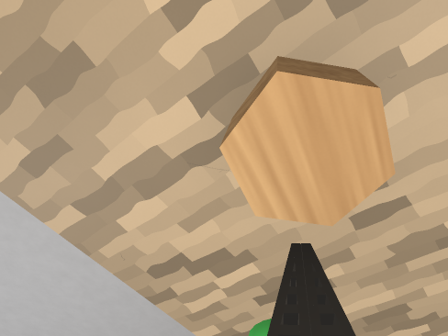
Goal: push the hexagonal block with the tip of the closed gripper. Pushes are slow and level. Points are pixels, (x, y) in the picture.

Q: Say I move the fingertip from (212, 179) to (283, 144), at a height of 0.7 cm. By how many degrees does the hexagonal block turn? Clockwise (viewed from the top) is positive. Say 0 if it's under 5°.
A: 0
